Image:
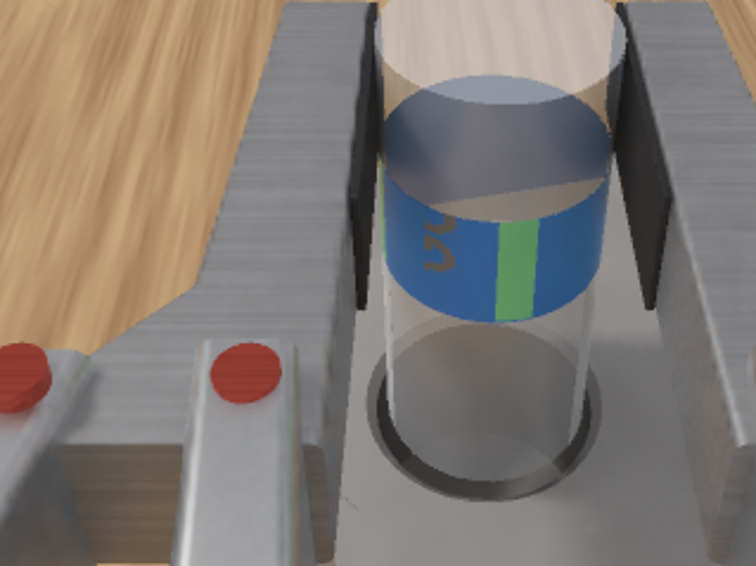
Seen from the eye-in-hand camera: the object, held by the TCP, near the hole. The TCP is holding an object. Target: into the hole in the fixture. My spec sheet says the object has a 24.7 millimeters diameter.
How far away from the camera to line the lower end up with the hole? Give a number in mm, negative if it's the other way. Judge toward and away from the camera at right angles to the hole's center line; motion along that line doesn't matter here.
1.5
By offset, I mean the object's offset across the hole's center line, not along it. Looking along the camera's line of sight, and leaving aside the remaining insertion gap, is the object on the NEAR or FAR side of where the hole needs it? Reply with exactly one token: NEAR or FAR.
NEAR
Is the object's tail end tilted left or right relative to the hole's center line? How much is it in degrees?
0 degrees
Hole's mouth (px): [483, 397]
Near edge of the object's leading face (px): [482, 477]
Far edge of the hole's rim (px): [486, 317]
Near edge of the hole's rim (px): [480, 492]
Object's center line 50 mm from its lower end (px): [497, 83]
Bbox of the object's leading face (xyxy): [398, 335, 572, 476]
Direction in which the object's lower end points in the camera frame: [-0.01, 0.82, 0.58]
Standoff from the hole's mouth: 1.2 mm
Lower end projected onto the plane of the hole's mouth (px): [484, 407]
